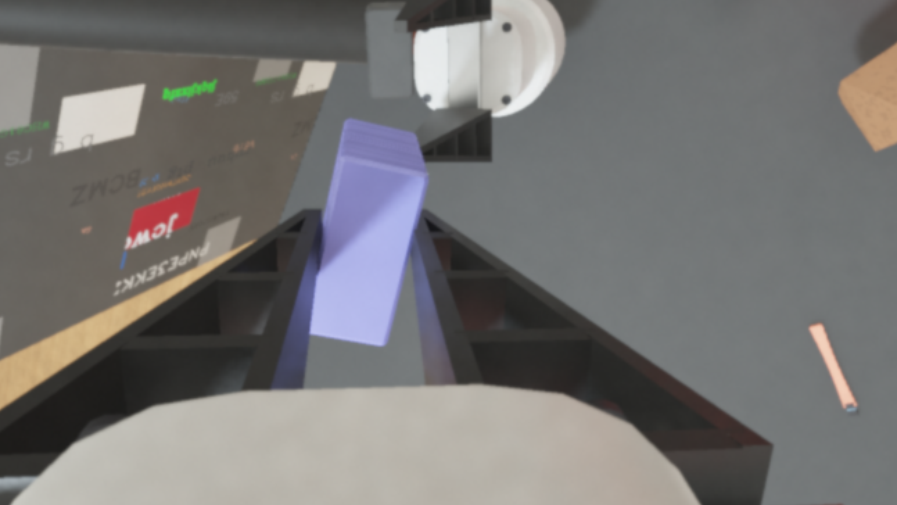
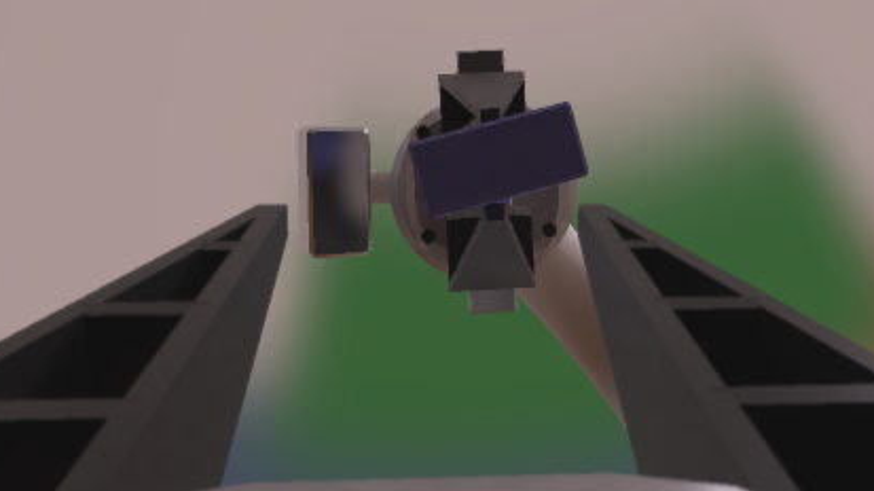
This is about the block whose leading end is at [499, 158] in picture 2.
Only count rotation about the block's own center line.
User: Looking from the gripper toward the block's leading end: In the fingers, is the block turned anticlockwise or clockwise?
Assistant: clockwise
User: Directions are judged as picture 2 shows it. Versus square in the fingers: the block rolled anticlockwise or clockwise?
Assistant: anticlockwise
